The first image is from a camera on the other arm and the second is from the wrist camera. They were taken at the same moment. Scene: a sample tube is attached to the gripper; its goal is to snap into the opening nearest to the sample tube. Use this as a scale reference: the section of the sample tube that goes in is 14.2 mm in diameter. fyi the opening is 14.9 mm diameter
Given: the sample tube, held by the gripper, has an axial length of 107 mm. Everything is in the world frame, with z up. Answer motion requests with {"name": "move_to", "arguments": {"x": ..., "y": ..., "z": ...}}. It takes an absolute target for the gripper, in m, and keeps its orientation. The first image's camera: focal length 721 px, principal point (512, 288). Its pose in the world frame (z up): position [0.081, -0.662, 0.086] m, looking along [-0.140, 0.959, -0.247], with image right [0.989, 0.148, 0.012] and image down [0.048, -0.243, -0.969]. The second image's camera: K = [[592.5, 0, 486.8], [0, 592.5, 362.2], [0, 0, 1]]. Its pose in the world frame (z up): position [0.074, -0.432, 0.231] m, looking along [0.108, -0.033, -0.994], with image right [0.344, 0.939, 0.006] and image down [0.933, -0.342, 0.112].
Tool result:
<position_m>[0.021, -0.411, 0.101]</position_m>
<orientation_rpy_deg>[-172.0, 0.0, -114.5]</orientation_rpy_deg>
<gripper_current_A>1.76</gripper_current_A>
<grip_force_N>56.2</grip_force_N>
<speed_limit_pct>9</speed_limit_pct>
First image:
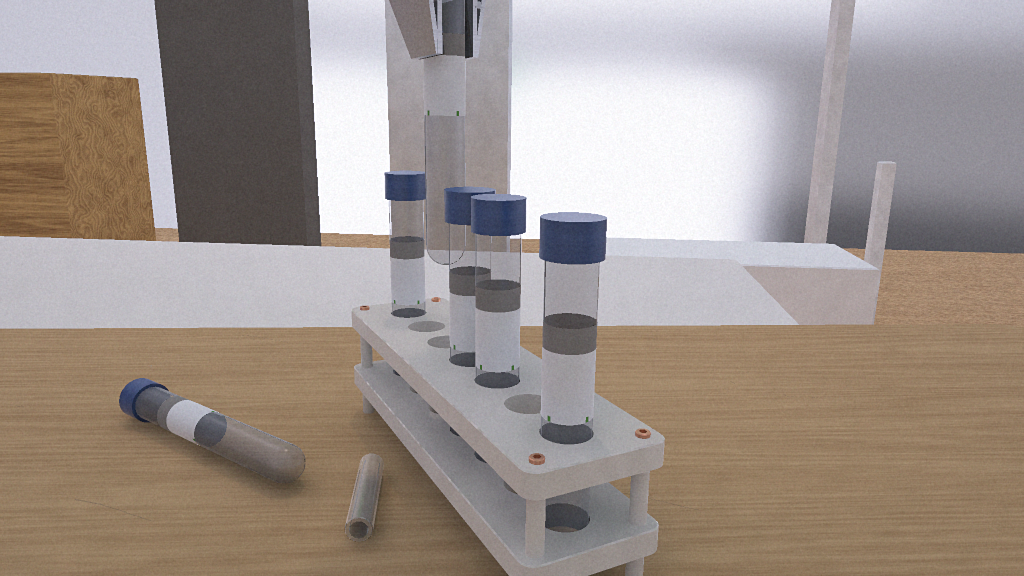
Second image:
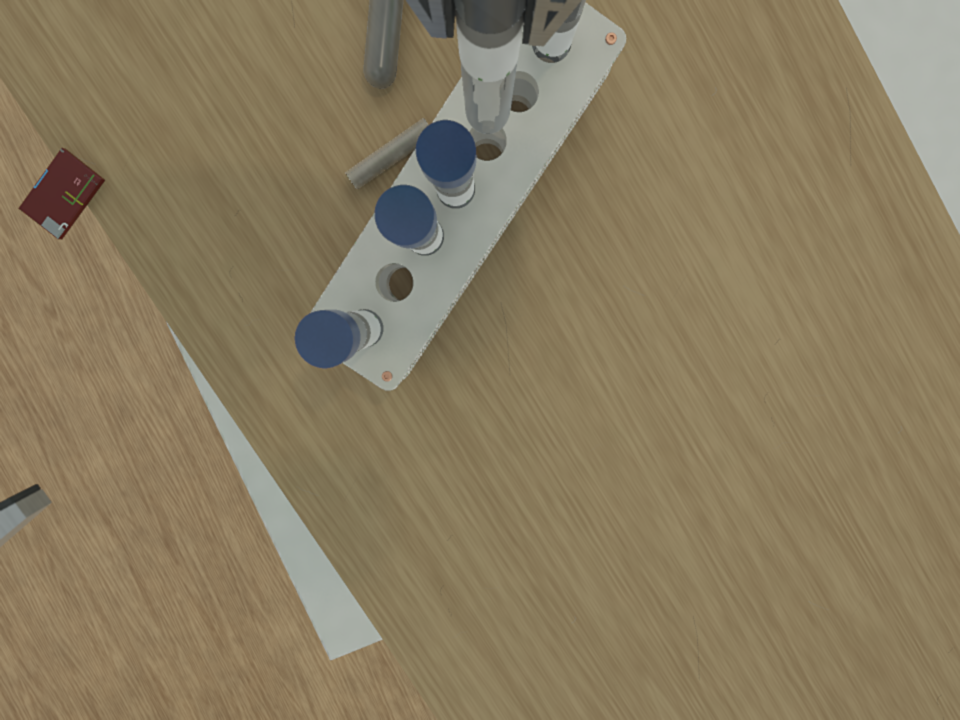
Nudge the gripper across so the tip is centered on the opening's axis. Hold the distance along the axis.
{"name": "move_to", "arguments": {"x": 0.021, "y": -0.411, "z": 0.101}}

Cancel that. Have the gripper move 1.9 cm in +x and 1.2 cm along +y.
{"name": "move_to", "arguments": {"x": 0.040, "y": -0.399, "z": 0.101}}
